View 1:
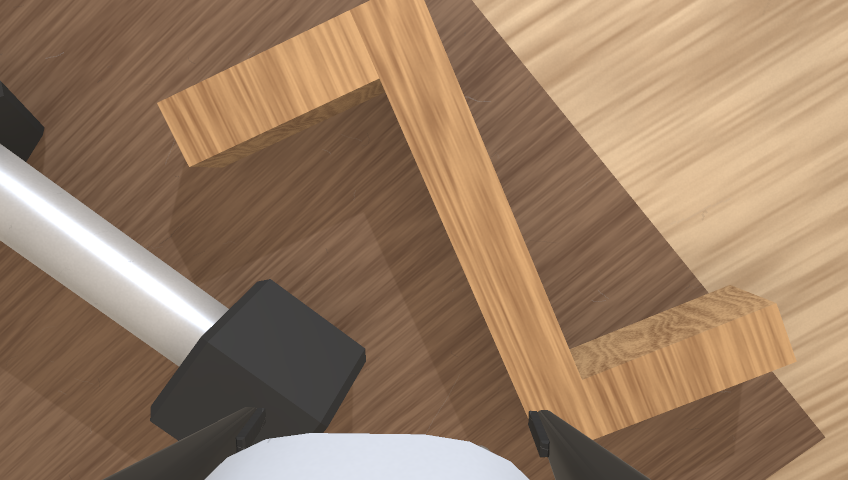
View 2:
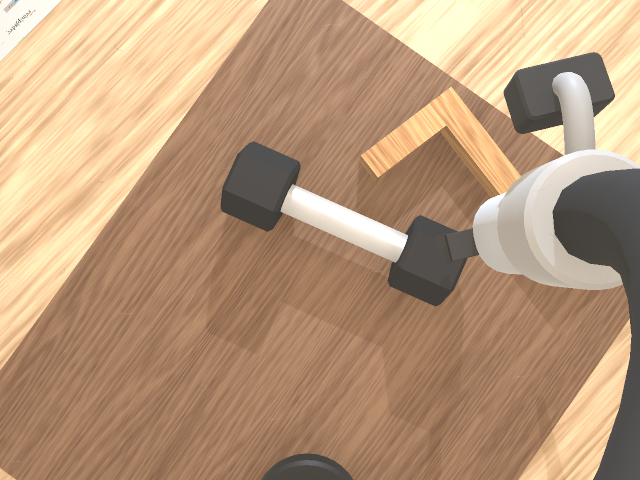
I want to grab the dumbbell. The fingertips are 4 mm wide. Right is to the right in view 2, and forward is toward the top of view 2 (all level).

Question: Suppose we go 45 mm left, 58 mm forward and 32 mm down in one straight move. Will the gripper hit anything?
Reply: No.
